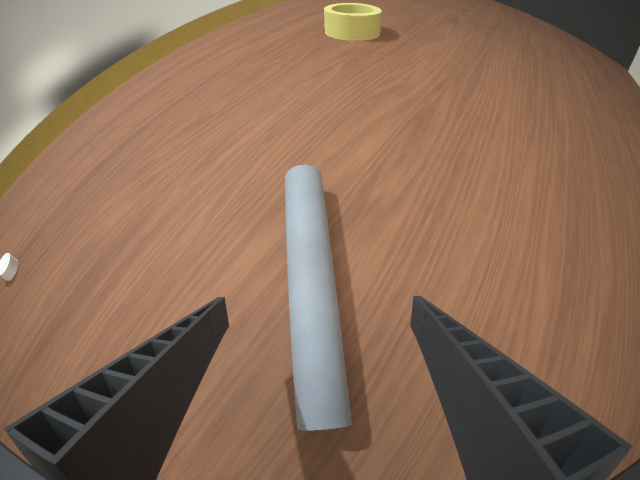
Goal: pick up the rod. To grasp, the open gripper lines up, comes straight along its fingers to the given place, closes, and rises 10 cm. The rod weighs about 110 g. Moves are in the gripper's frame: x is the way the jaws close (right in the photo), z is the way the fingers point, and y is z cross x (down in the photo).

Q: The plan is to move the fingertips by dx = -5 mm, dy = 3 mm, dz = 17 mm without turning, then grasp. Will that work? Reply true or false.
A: false

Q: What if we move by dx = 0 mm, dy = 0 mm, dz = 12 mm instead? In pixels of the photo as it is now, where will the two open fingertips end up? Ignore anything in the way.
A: (234, 302) and (406, 301)

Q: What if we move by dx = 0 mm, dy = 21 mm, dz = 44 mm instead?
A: (252, 310) and (391, 310)
